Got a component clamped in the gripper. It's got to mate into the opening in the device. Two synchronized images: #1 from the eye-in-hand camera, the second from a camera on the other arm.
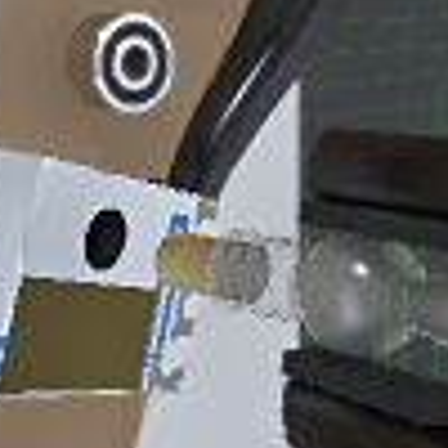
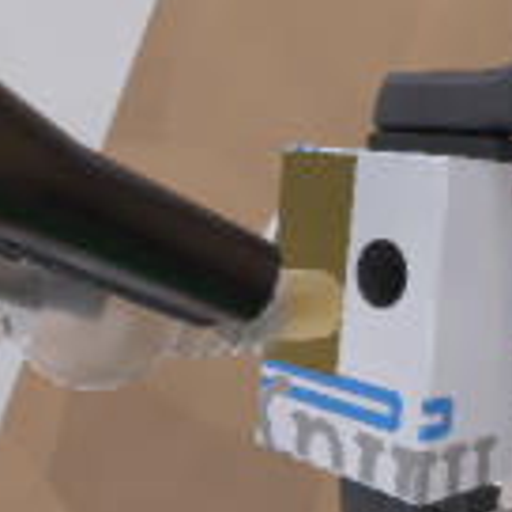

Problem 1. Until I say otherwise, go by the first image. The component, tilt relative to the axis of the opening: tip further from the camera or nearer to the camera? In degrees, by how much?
Further, 3°

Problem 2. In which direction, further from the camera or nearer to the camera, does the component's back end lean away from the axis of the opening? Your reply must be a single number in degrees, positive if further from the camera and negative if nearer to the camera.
-3

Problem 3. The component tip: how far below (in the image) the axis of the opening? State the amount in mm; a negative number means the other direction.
0.7

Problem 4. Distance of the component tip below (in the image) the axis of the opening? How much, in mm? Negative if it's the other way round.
0.7

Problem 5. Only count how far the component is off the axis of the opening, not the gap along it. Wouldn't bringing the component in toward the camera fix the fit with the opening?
Yes
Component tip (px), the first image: (172, 259)
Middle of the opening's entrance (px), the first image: (106, 239)
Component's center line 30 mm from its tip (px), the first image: (420, 303)
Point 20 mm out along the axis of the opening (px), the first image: (261, 271)
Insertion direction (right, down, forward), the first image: [-0.88, -0.10, 0.46]
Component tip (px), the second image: (321, 304)
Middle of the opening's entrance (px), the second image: (381, 273)
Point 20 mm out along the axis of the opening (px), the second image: (218, 278)
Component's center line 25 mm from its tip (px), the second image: (82, 301)
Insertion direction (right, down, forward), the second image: [0.65, 0.10, 0.75]
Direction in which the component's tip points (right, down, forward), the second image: [0.63, 0.15, 0.76]
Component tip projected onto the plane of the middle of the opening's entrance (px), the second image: (373, 301)
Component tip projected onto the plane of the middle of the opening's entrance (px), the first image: (120, 248)
